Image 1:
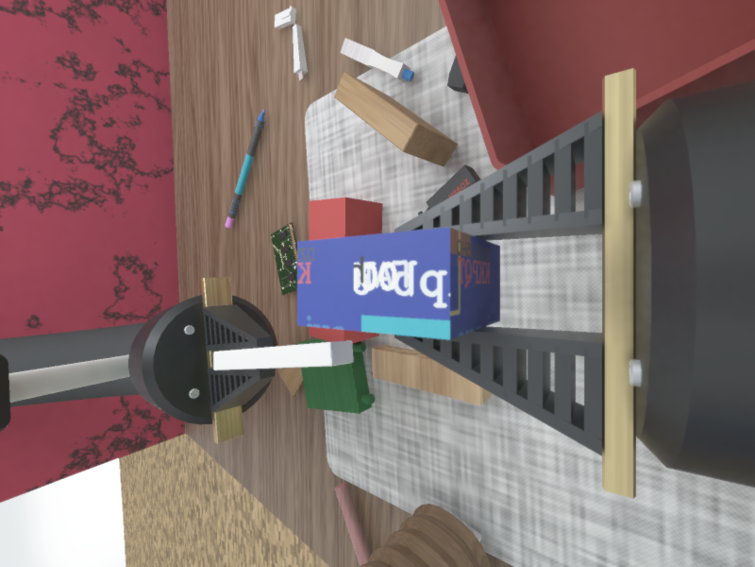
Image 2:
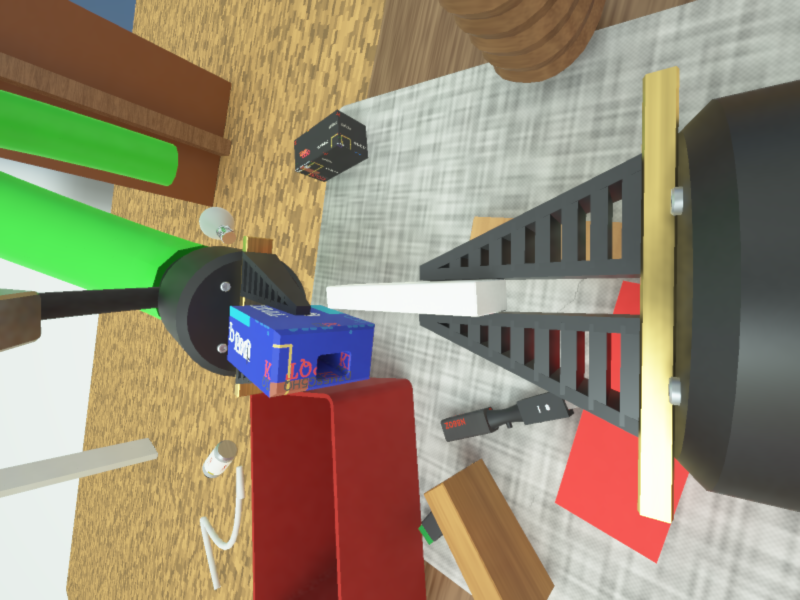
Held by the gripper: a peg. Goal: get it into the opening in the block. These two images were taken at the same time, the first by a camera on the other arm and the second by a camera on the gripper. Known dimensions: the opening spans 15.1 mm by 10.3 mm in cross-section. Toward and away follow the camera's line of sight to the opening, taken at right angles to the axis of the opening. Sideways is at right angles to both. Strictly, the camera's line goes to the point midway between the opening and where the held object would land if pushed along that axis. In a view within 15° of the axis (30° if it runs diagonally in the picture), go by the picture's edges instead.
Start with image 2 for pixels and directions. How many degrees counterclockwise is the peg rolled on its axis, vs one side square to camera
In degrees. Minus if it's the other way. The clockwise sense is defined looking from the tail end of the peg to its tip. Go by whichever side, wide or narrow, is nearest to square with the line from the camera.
6
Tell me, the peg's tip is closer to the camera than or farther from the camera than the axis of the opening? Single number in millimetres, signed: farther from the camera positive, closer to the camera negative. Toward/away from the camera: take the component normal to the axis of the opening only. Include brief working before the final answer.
Image 2: tip at (341, 295), opening at (334, 365)
Image 1: tip at (342, 352), opening at (345, 274)
Let g be the gap along the axis, d the offset away from image 2's camera, and s the offset downward in image 2
s ≈ -26.7 mm
In image 2 it looks -11.2 mm out along the axis: 0.61 g + 0.79 d + 0.11 s = -11.2
In image 1 it looks 1.5 mm out along the axis: 0.78 g - 0.58 d + 0.22 s = 1.5
Solving: g = 1.1 mm, d = -11.3 mm
=> -11.3
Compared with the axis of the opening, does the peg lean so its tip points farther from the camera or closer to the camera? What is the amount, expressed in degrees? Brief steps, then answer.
Tip at (341, 295)
50 mm back along its center line: (433, 296)
If it were straight, that would be at (434, 322)
The difference has a component of 9.6 px closer to the camera
At about 2.34 px/mm, that's 9.6 / 2.34 = 4.1 mm
Its tail end leans asin(4.1 / 50) = 5° that way, so its tip points farther from the camera
=> Farther, 5°
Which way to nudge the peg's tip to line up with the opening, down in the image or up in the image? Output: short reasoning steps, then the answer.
Tip at (341, 295), opening at (334, 365)
Gap along the axis ≈ 1.1 mm
Pushed straight in, it lands at (340, 295)
Its miss has a component of 67.1 px up in the image
Scale that way ≈ 2.52 px/mm
Offset = 67.1 / 2.52 = 26.6 mm
=> Down
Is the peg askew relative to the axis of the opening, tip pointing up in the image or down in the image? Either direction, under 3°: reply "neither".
Down
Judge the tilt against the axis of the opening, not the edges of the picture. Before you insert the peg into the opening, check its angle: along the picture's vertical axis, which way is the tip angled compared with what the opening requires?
Down
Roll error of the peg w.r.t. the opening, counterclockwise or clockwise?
Counterclockwise
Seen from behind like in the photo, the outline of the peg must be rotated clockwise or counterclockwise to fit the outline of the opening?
clockwise
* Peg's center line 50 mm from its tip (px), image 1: (254, 358)
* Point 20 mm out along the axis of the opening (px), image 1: (305, 275)
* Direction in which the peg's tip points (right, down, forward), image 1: [0.84, -0.15, -0.52]
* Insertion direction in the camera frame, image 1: [0.84, 0.00, -0.55]
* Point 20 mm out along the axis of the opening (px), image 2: (363, 382)
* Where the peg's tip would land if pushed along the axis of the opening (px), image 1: (345, 353)
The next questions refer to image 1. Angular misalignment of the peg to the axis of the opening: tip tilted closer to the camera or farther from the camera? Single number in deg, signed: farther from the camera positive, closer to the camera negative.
0
